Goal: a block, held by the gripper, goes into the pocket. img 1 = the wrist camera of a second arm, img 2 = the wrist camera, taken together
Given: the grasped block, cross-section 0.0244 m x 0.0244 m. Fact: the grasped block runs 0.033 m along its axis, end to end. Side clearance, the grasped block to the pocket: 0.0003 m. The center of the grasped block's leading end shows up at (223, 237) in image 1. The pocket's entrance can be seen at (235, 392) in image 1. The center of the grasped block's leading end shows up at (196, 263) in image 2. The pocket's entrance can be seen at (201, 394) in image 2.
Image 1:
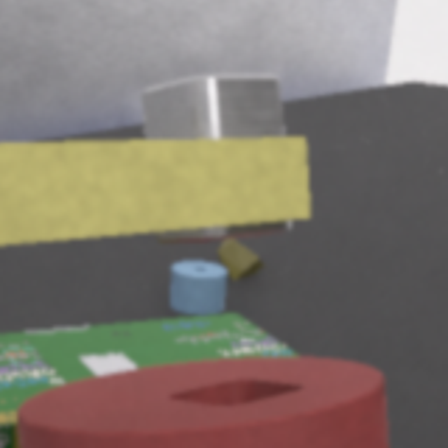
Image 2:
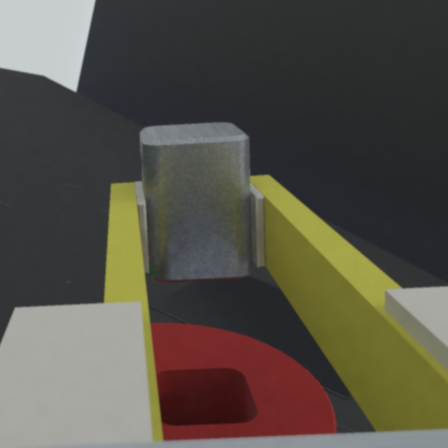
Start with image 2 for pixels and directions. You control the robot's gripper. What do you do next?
It's lined up and straight, so push it straight in.
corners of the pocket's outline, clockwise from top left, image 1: (159, 397), (242, 378), (312, 386), (227, 408)
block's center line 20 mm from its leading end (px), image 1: (215, 146)
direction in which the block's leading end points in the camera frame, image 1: [0.09, 0.98, 0.19]
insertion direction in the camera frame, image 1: [0.09, 0.98, 0.19]
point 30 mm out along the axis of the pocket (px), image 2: (197, 283)
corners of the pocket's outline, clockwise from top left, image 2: (150, 371), (241, 366), (262, 422), (155, 426)
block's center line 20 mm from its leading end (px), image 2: (193, 185)
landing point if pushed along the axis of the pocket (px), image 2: (201, 393)
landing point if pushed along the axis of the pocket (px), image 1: (236, 391)
